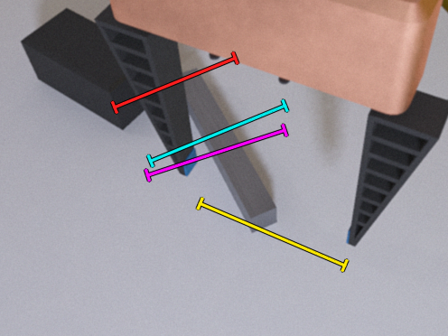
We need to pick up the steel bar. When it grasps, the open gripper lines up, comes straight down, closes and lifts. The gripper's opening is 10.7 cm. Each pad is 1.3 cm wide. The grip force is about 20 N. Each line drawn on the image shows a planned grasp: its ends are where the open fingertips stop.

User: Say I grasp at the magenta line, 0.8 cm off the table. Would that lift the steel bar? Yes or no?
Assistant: Yes
